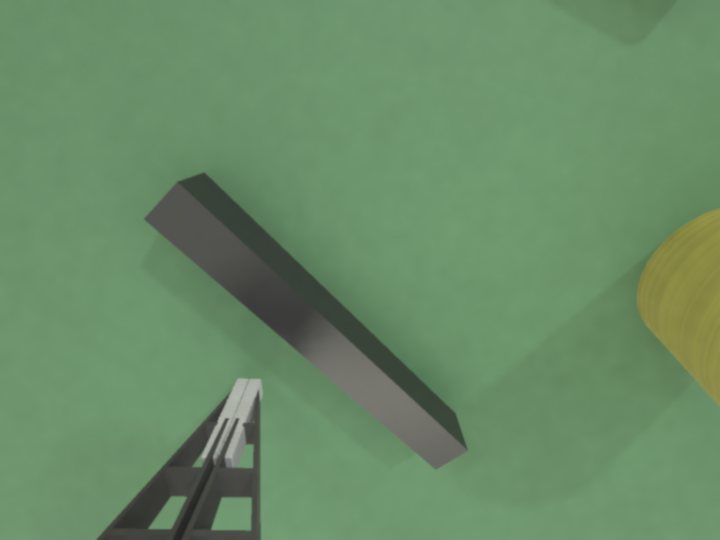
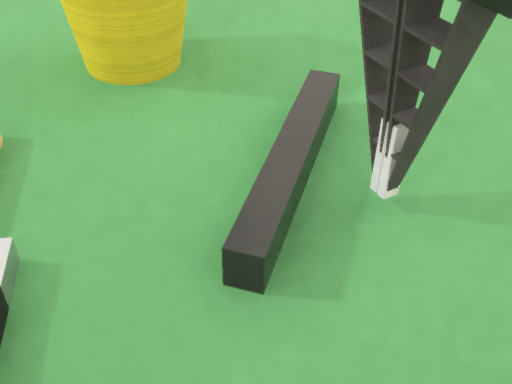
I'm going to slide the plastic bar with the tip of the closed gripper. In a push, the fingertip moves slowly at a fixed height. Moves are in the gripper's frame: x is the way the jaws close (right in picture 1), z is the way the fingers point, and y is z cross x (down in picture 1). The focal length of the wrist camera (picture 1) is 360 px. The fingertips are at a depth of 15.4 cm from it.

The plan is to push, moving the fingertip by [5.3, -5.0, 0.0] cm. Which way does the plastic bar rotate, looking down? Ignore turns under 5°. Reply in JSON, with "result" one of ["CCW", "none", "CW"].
{"result": "CW"}
